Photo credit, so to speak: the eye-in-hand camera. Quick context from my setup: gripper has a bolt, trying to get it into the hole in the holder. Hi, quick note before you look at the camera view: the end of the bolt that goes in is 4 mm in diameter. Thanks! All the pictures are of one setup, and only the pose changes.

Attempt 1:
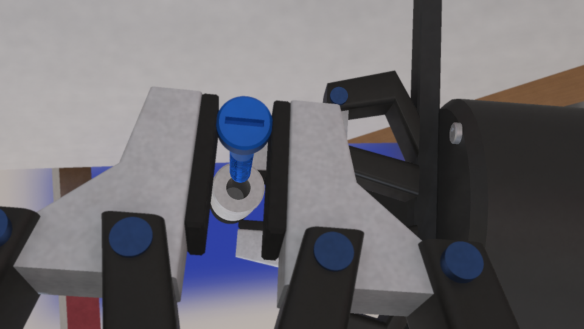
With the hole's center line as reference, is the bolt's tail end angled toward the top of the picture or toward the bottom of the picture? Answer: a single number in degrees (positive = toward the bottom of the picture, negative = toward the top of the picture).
-3.5

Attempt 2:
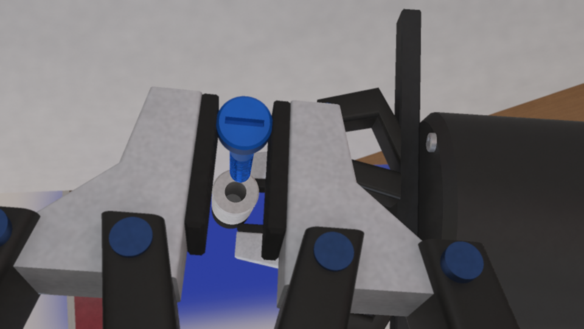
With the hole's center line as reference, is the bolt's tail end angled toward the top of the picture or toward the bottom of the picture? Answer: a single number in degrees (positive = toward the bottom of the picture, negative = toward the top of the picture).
-1.1

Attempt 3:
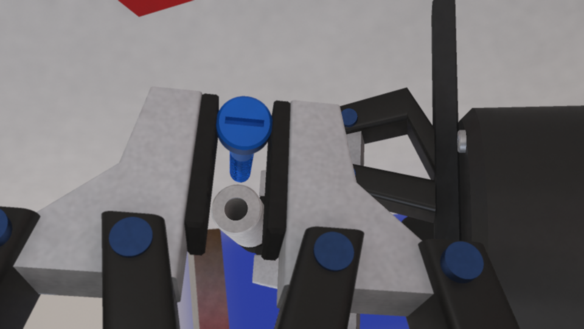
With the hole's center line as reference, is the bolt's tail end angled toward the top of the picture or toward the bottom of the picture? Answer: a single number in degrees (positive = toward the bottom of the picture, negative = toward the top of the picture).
2.7

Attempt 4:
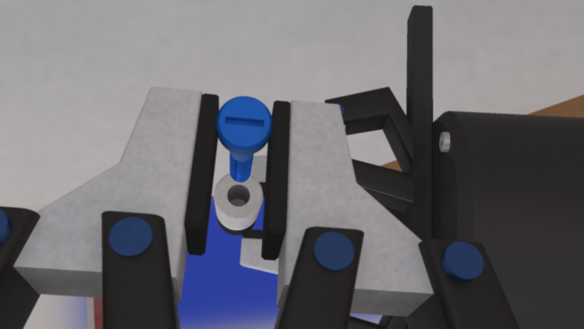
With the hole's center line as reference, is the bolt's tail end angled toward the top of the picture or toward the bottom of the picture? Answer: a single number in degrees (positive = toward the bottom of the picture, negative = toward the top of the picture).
0.0

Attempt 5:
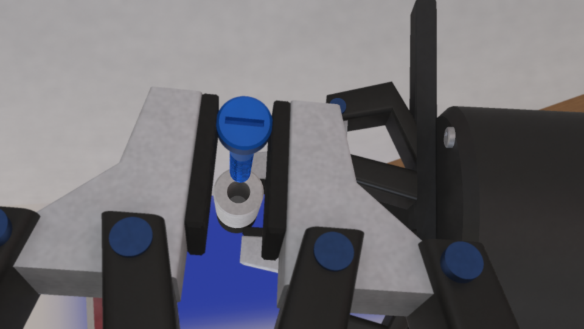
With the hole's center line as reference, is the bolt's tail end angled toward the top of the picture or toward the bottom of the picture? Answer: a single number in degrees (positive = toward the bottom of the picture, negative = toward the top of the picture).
0.0

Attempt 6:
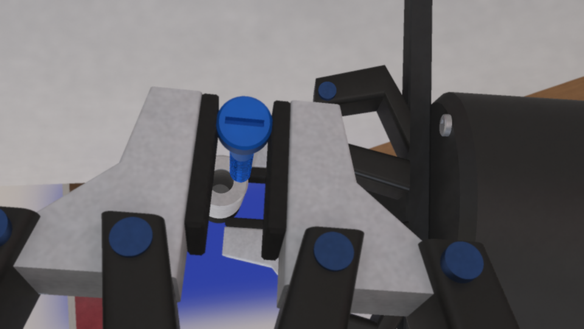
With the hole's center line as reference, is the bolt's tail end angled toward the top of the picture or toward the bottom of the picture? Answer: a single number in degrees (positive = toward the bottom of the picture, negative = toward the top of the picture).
-1.8

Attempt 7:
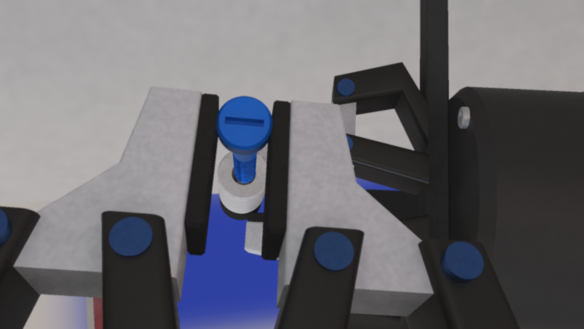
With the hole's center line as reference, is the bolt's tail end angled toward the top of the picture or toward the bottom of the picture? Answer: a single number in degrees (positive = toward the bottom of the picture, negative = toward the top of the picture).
-0.2

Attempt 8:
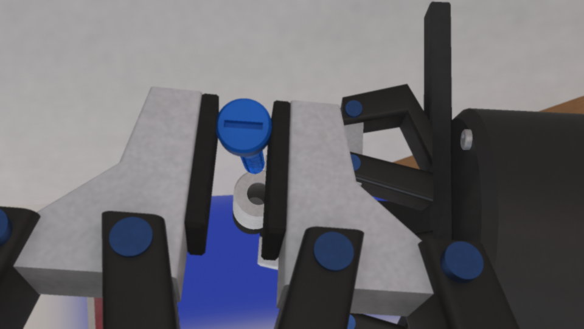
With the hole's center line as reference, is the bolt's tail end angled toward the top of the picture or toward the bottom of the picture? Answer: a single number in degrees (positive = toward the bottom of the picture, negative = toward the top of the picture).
3.8
